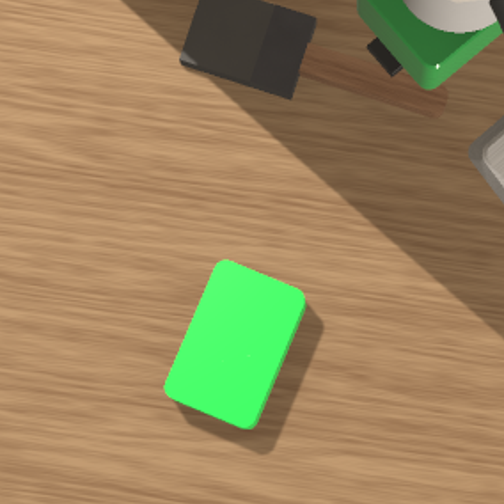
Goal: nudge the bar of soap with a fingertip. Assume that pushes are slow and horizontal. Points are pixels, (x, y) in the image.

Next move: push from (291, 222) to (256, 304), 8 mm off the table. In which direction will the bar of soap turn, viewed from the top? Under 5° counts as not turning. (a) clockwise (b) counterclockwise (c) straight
c
